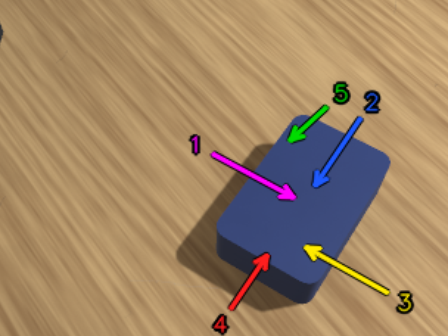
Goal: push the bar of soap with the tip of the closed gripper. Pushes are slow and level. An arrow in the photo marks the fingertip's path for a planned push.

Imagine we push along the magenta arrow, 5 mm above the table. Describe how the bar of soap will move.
It slides, and turns clockwise by about 10° (seen from above).
